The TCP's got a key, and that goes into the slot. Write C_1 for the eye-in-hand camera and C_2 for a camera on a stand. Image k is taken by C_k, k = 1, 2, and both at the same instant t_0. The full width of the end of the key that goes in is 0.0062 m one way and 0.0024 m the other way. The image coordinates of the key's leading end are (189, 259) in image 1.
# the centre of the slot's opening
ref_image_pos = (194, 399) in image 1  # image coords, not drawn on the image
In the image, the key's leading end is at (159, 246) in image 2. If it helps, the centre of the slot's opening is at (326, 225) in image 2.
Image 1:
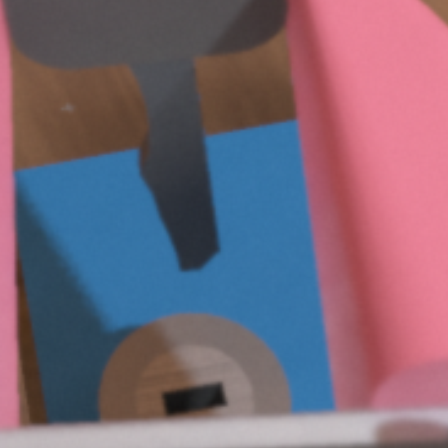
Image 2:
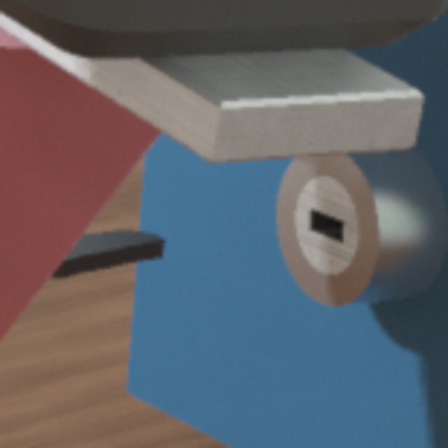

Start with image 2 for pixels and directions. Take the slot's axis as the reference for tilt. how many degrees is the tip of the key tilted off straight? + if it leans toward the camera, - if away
-3°
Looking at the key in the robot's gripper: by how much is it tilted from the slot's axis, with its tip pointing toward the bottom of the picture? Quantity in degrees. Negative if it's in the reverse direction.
-1
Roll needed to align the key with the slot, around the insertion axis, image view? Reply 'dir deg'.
ccw 8
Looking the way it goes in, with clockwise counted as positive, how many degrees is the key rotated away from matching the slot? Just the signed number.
+8
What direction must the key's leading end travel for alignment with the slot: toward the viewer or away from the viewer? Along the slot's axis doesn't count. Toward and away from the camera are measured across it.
Toward
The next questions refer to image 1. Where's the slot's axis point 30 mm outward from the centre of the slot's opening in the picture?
(183, 238)
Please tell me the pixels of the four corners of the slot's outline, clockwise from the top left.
(160, 393), (222, 381), (228, 405), (166, 417)
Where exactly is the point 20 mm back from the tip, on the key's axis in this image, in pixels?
(168, 137)
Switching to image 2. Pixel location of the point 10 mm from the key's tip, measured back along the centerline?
(93, 253)
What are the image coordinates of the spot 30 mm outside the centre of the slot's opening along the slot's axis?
(128, 245)
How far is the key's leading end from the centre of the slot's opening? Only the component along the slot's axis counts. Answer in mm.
25 mm
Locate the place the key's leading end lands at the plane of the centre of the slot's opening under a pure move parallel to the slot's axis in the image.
(323, 229)
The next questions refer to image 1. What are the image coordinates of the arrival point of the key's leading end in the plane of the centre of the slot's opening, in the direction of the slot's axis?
(197, 392)
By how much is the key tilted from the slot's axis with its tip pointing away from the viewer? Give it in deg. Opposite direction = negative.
1
